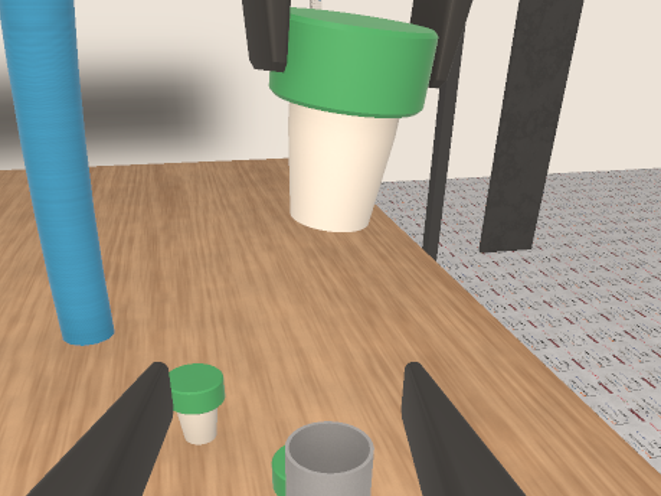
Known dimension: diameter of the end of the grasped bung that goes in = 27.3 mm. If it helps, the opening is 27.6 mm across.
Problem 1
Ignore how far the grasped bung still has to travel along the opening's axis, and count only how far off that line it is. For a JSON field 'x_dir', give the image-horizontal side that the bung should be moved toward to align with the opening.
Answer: right
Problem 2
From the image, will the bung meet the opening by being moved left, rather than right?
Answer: No
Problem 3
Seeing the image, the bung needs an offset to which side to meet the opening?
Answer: The right
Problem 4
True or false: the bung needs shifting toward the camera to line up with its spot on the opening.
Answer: True
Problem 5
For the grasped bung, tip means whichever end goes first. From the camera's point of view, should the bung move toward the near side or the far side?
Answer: Toward the near side.
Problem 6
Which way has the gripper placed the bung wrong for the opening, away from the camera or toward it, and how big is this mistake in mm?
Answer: Away from the camera, 4.8 mm.
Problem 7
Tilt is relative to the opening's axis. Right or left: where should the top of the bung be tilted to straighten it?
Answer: left
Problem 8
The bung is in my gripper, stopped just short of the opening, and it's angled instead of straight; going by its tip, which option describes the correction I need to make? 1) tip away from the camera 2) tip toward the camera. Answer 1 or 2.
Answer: 2
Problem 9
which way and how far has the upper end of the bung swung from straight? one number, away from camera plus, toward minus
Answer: -3°
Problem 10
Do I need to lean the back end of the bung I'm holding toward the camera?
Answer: No.
